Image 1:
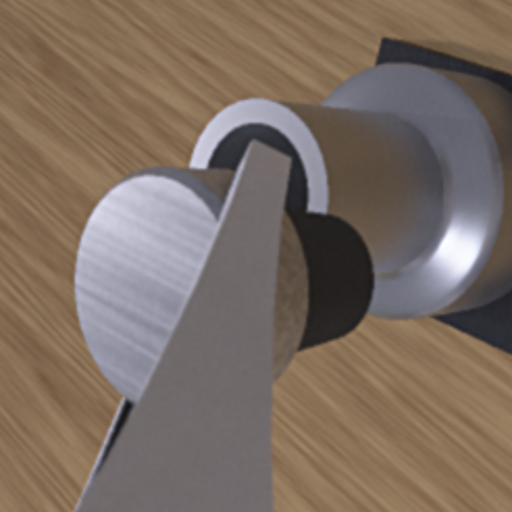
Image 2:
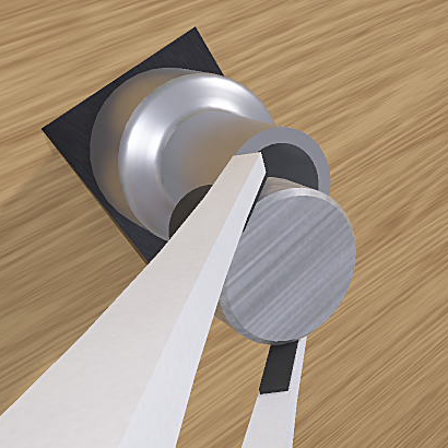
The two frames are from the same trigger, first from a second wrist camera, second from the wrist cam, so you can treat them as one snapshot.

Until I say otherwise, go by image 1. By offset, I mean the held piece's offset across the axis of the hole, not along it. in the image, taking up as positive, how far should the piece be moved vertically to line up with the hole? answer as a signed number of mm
+11 mm
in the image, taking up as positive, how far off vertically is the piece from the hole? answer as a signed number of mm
-11 mm
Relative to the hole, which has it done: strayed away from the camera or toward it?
toward
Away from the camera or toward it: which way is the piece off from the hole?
toward
